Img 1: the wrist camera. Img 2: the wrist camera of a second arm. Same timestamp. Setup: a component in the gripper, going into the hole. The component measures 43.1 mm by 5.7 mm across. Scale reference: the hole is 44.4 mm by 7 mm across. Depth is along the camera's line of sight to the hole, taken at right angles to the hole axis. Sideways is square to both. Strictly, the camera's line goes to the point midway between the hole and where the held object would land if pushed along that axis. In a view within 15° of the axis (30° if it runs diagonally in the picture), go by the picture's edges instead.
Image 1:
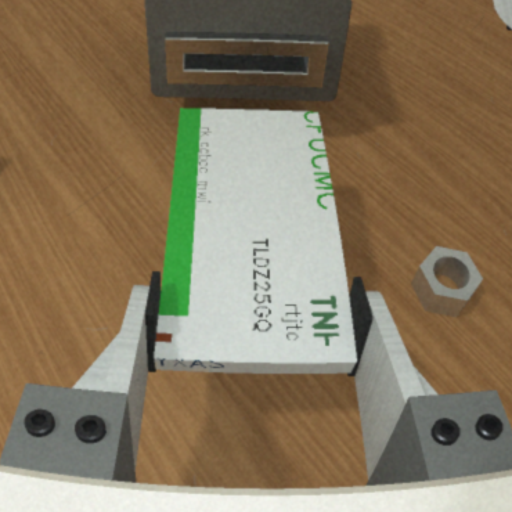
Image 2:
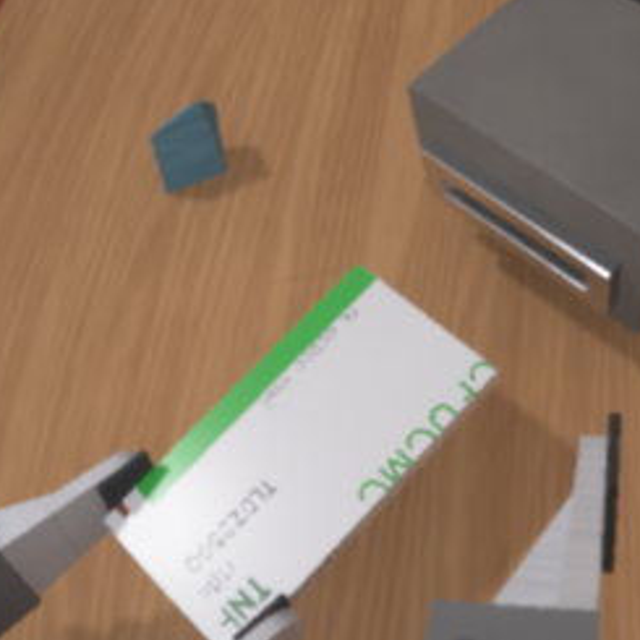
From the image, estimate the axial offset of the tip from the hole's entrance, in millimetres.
30.0
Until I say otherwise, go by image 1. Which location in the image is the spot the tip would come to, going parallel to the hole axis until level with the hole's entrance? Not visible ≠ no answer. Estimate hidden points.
[246, 63]
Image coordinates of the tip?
[249, 116]
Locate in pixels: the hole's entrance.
[246, 63]
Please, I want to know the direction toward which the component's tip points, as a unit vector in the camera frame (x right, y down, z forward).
[0.08, -0.69, 0.72]
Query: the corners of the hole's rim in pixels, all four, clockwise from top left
[183, 54], [309, 57], [306, 73], [184, 70]
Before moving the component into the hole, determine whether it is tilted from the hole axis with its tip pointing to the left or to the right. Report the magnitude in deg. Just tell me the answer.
0°
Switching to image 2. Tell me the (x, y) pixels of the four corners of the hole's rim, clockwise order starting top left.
[442, 177], [585, 275], [584, 289], [445, 193]
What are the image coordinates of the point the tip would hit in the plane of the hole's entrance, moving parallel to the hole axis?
[511, 232]
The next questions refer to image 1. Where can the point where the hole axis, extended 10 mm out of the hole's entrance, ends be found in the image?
[247, 79]
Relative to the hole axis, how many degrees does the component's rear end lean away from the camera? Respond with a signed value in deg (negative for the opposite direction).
0
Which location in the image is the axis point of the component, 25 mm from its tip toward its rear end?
[251, 172]
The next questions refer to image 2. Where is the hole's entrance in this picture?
[511, 232]
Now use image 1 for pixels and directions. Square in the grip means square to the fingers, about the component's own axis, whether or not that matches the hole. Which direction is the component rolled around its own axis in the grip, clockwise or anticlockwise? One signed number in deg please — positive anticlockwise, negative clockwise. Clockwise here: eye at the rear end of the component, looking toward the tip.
1
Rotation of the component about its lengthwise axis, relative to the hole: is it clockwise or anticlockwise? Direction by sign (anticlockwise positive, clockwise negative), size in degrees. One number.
0
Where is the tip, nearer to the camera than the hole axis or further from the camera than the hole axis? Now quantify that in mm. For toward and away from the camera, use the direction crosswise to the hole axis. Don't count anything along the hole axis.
0.1 mm nearer
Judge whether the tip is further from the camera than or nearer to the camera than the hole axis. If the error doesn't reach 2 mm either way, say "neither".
neither
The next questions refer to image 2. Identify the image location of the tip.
[426, 319]
